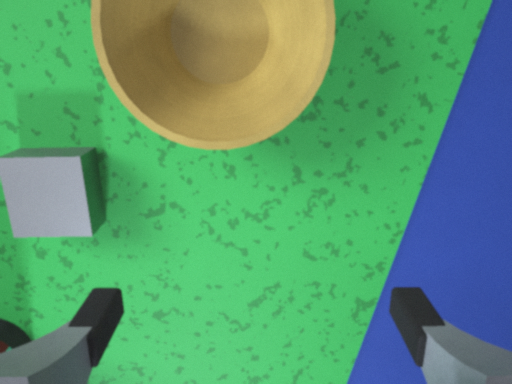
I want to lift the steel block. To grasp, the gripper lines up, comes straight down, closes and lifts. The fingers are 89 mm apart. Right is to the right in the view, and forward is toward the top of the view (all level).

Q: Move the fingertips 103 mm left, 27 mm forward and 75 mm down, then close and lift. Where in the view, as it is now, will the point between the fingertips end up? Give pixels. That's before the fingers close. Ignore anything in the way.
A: [43, 164]

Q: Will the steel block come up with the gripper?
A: Yes.
